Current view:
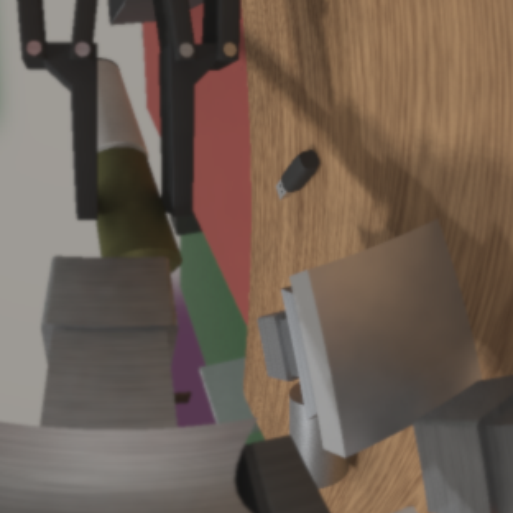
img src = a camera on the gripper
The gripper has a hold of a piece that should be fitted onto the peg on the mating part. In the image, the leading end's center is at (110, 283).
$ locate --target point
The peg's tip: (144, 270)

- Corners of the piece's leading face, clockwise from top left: (51, 254), (169, 255), (162, 305), (56, 304)
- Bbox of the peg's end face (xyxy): [110, 257, 177, 283]
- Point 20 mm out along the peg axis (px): (157, 324)
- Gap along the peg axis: 3.1 mm
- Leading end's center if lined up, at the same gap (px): (146, 278)
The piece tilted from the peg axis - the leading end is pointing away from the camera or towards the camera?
Away
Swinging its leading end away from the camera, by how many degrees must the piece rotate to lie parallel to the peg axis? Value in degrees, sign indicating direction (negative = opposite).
-2.5
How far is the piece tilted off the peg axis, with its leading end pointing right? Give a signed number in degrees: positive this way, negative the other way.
6.7
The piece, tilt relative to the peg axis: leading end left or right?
Right
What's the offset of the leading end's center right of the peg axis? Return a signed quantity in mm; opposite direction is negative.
-10.1
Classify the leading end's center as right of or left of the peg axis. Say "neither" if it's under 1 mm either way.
Left
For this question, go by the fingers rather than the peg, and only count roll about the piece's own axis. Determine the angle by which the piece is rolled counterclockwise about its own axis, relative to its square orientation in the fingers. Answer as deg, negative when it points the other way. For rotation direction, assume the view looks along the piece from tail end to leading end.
0.0
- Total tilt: 7.1°
